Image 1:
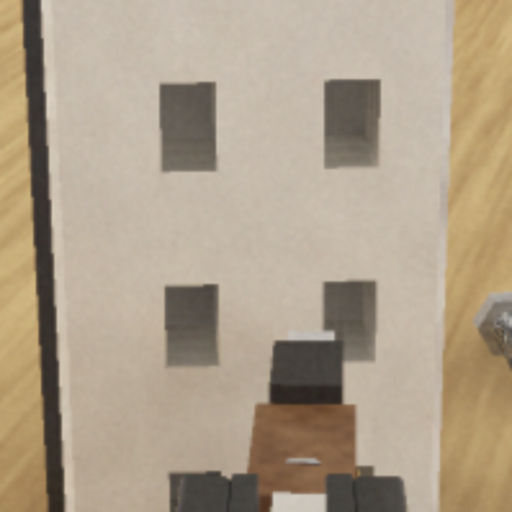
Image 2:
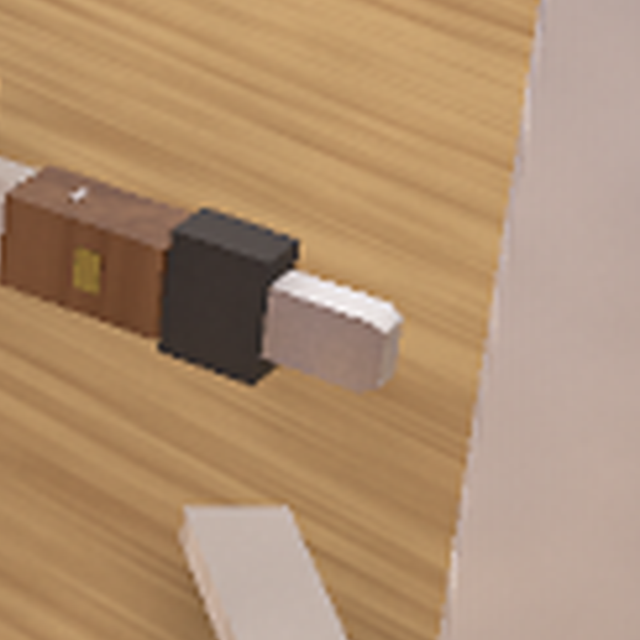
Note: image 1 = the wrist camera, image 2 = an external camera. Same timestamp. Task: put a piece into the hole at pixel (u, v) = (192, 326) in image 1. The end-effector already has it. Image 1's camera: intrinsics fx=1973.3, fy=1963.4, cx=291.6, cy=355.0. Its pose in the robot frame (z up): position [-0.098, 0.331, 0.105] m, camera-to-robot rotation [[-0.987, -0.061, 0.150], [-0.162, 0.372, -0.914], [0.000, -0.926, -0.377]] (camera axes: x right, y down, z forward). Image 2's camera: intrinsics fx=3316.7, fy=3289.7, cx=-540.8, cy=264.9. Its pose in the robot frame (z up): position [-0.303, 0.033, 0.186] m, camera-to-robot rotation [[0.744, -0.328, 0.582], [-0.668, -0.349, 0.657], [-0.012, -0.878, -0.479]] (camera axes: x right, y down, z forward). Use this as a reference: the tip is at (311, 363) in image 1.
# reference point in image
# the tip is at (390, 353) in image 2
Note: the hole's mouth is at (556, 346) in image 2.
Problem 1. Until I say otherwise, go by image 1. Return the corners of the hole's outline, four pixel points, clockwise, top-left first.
(164, 285), (218, 284), (219, 366), (166, 368)
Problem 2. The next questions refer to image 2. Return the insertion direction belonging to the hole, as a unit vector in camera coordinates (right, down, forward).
[0.83, 0.26, -0.50]
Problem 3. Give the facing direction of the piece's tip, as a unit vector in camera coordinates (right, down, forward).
[0.76, 0.31, -0.57]
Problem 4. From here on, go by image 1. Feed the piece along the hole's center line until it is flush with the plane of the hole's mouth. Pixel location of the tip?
(300, 317)
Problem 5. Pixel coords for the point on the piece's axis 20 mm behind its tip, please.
(306, 454)
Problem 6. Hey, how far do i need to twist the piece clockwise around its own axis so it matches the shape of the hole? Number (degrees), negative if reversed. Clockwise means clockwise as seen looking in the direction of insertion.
0.0
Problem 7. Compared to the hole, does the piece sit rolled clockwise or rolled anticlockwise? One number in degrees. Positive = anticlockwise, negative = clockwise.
0.0
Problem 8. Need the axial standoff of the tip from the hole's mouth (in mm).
12
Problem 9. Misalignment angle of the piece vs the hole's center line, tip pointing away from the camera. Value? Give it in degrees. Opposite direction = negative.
1.6
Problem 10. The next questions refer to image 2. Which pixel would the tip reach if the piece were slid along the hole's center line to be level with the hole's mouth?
(519, 390)
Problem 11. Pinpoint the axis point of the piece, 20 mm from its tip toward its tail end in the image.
(190, 283)
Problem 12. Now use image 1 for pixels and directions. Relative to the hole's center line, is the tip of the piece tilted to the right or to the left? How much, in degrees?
6.2° right
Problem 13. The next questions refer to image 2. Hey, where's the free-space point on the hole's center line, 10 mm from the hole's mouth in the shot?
(447, 316)
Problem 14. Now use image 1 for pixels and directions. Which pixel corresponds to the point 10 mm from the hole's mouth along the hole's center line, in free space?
(195, 366)
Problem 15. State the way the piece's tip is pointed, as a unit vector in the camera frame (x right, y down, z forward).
[0.03, -0.37, 0.93]
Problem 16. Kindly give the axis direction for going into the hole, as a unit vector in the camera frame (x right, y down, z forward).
[-0.08, -0.38, 0.92]
